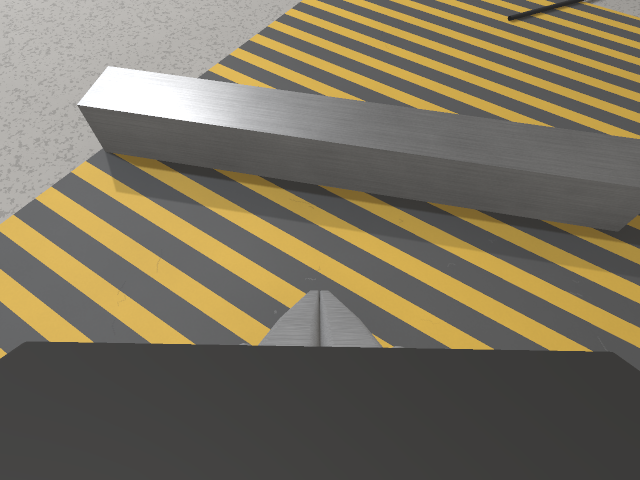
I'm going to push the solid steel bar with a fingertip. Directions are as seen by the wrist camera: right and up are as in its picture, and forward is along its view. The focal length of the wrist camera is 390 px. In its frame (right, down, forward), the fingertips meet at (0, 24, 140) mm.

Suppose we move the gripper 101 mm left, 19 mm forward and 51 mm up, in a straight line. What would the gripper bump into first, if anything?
Nothing
